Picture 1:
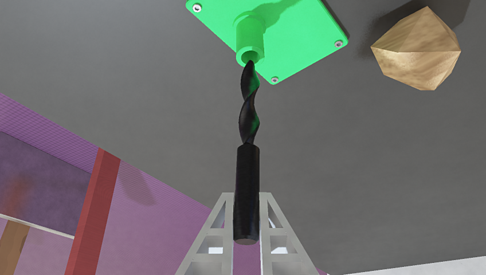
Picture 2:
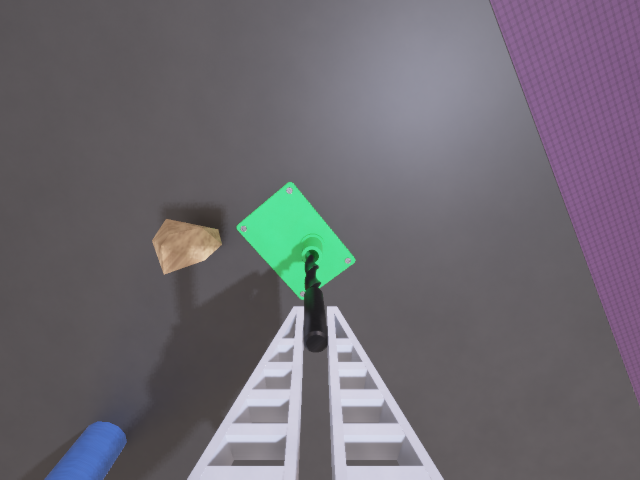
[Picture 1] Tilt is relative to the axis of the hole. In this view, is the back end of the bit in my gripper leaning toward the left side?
Yes
